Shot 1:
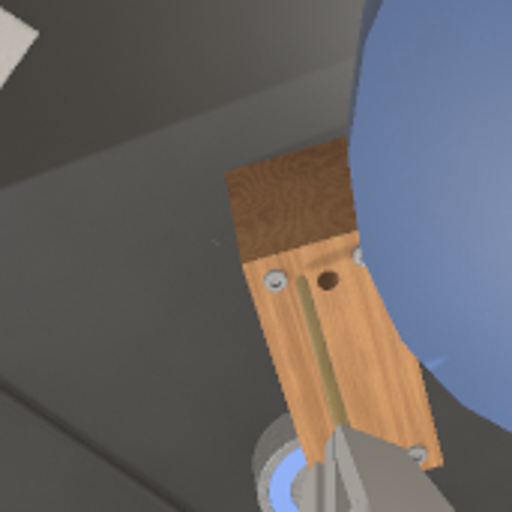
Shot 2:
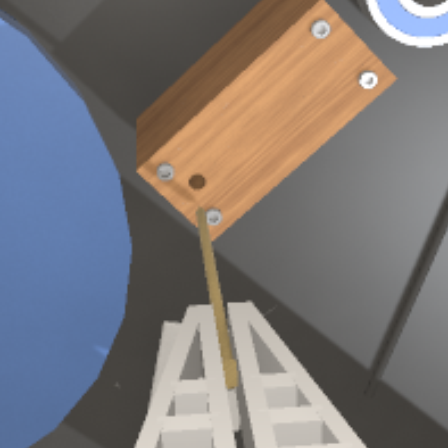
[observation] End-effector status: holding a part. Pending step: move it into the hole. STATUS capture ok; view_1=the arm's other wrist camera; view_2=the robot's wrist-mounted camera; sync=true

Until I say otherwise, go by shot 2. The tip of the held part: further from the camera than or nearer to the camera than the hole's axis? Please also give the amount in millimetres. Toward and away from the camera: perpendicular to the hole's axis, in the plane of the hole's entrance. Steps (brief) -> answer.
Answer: Shot 2: leading end at (199, 206), hole at (197, 182)
Shot 1: leading end at (299, 274), hole at (328, 280)
Let g be the gap along the axis, d the offset away from shot 2's camera, and s the offset to the right in shot 2
s ≈ -0.5 mm
In shot 2 it looks 6.6 mm out along the axis: 0.4 g + 0.92 d = 6.6
In shot 1 it looks -2.9 mm out along the axis: 0.54 g - 0.49 d + 0.68 s = -2.9
Solving: g = 1.3 mm, d = 6.6 mm
So: 6.6 mm further
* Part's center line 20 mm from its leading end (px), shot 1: (314, 329)
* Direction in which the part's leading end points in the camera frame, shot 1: [-0.11, -0.44, 0.89]
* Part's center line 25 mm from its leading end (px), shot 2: (207, 250)
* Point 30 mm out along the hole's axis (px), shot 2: (206, 232)
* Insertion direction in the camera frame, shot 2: [-0.02, -0.32, 0.95]
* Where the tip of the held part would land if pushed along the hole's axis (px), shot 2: (199, 204)
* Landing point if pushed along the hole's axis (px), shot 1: (298, 270)
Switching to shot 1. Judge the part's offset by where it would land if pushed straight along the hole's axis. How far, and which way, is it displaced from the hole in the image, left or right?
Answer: 5.2 mm left
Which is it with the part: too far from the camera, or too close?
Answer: Too close to the camera, 4.2 mm.
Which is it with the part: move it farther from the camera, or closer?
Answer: Move it farther from the camera, 4.2 mm.
